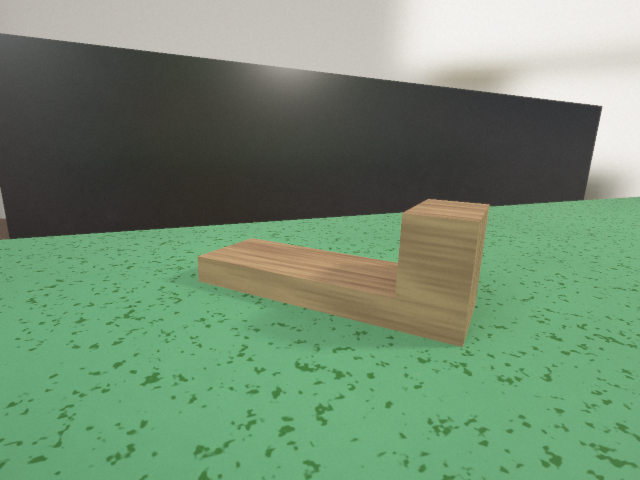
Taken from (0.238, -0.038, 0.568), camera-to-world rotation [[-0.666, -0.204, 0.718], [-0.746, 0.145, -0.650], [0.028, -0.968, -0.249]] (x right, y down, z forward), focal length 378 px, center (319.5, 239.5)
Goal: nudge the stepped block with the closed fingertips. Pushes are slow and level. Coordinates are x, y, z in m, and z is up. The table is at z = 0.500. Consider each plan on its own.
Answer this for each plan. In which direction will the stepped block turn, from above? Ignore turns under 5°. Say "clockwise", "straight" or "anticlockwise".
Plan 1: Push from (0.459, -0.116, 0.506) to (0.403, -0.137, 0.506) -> straight
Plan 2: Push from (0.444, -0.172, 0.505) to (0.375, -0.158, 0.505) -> anticlockwise
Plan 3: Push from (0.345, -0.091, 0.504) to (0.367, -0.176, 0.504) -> clockwise
